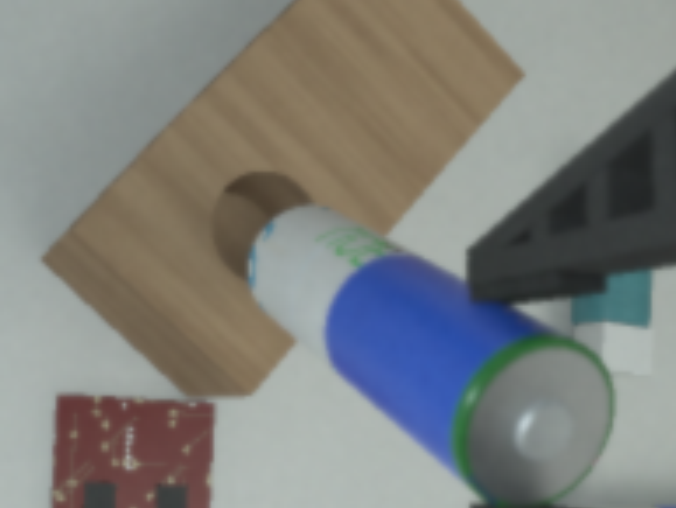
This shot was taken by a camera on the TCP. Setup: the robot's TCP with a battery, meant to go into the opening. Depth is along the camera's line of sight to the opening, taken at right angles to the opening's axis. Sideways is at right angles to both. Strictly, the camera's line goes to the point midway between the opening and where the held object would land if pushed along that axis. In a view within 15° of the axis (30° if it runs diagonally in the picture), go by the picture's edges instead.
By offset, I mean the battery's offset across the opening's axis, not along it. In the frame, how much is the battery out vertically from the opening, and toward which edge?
7.6 mm, toward the bottom edge

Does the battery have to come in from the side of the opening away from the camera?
No

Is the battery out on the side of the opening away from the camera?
No

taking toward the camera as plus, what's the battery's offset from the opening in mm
+3.2 mm

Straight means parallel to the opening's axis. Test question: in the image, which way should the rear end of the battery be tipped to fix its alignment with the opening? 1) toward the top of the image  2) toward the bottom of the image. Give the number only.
1

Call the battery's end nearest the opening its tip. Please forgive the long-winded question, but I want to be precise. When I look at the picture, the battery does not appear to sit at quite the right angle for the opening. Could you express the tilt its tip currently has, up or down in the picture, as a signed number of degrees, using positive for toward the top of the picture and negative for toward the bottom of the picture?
+19°

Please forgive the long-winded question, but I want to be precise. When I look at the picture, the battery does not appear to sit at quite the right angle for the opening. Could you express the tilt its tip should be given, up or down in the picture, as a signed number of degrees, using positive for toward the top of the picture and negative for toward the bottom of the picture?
-19°
